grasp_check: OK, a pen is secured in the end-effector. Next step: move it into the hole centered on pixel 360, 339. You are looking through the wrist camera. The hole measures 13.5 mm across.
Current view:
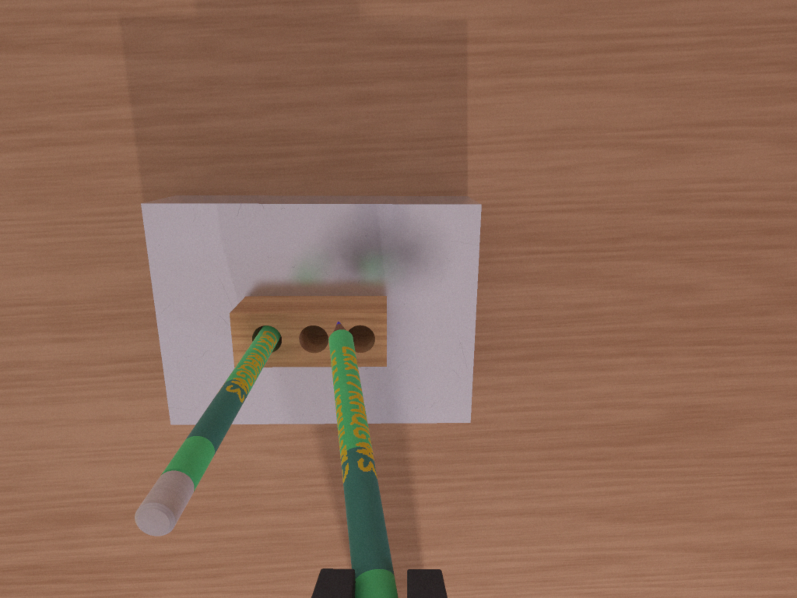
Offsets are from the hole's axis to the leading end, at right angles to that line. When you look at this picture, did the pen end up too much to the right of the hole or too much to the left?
left
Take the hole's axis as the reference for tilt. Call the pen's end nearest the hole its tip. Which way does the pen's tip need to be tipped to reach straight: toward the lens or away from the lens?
Away from the lens, by 11°.
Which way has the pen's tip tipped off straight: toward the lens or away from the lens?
Toward the lens, by 11°.
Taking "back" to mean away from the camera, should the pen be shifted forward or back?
back
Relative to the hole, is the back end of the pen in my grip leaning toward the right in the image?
Yes
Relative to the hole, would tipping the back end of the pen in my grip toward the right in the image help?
No
